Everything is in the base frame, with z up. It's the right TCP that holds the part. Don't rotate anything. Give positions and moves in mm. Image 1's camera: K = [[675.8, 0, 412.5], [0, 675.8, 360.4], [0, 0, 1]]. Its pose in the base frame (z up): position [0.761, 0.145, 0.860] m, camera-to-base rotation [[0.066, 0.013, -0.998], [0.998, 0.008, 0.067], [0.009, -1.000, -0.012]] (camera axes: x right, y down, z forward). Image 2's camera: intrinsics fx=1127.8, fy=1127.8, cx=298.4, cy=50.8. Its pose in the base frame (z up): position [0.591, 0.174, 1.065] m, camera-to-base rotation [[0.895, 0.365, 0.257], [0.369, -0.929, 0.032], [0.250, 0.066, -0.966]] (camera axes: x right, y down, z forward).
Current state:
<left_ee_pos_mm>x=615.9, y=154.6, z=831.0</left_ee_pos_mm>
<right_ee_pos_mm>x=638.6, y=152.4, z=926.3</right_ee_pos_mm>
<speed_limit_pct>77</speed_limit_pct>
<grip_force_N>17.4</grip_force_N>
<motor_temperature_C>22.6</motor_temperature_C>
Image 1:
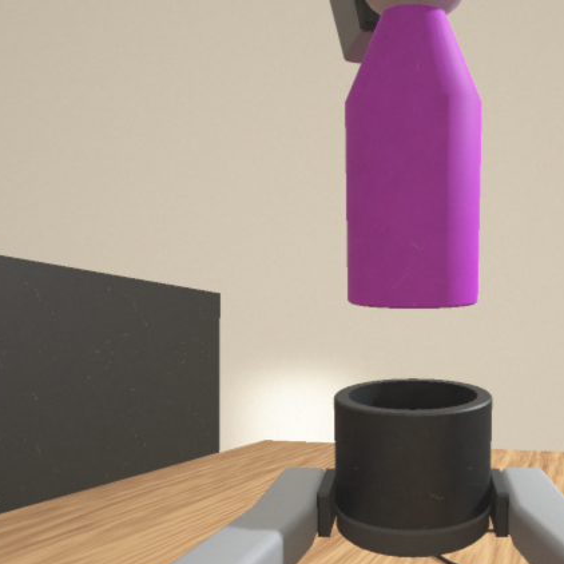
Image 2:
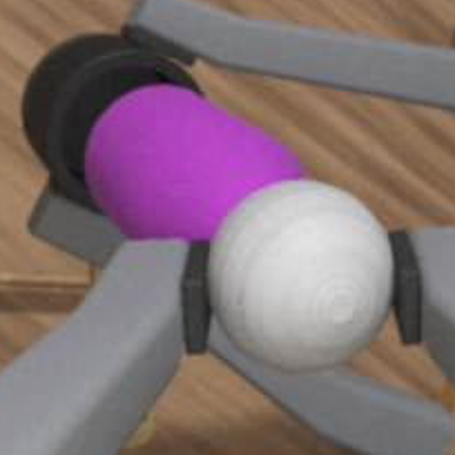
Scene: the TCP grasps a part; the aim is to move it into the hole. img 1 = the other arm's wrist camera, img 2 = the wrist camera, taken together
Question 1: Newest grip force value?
17.4 N
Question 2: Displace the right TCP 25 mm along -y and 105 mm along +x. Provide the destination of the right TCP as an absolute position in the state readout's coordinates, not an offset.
x=743.6, y=127.4, z=926.3
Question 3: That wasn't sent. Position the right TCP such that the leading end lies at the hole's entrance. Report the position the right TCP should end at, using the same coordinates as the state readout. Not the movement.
x=635.5, y=152.8, z=907.8
